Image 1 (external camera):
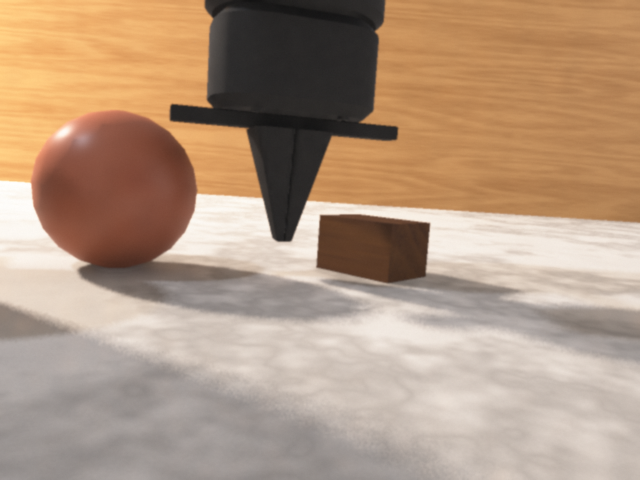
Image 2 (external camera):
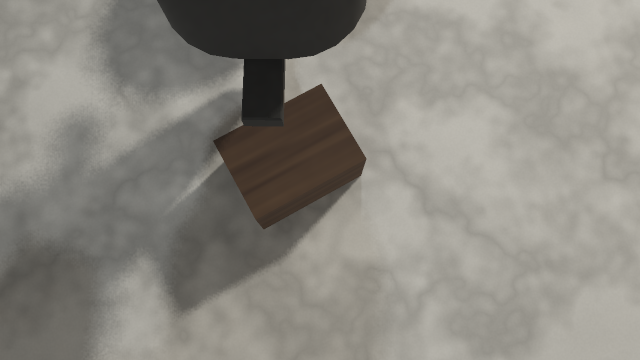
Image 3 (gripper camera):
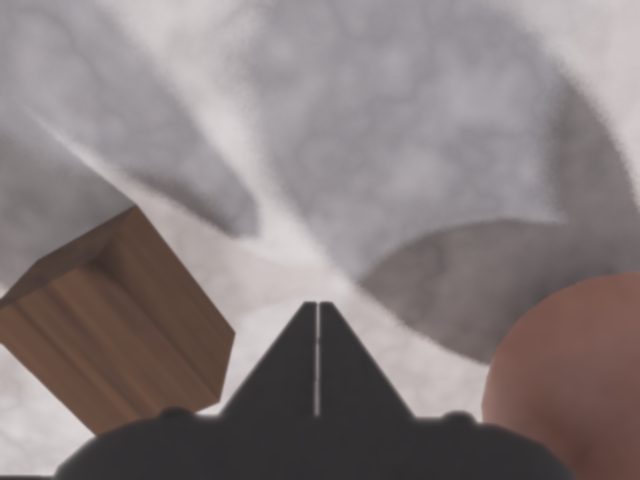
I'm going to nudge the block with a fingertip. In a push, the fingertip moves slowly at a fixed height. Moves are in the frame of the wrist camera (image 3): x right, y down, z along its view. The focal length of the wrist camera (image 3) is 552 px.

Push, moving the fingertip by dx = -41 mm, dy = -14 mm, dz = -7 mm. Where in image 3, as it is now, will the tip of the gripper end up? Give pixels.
[119, 255]

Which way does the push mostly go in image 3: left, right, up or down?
left

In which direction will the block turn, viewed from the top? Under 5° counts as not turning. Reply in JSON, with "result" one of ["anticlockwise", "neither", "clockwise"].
{"result": "anticlockwise"}
